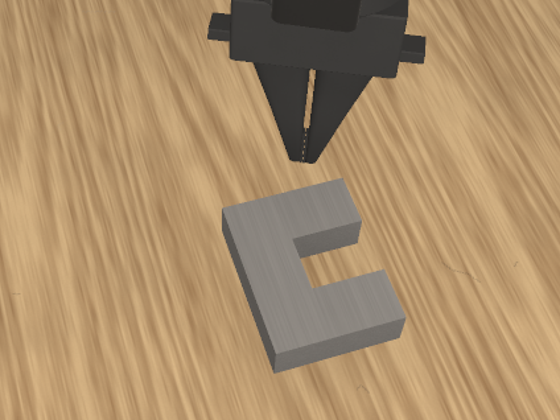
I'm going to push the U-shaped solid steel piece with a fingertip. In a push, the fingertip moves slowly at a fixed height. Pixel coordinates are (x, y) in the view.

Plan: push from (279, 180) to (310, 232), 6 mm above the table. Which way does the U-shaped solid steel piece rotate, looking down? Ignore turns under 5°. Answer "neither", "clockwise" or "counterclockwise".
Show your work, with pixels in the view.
In the view, it goes mostly down.
The center of mass is at (303, 273). Projected to the push's height, it's at (302, 277).
The push's line passes right of the center of mass.
Pushing down, right of the center of mass, turns it clockwise.
Answer: clockwise
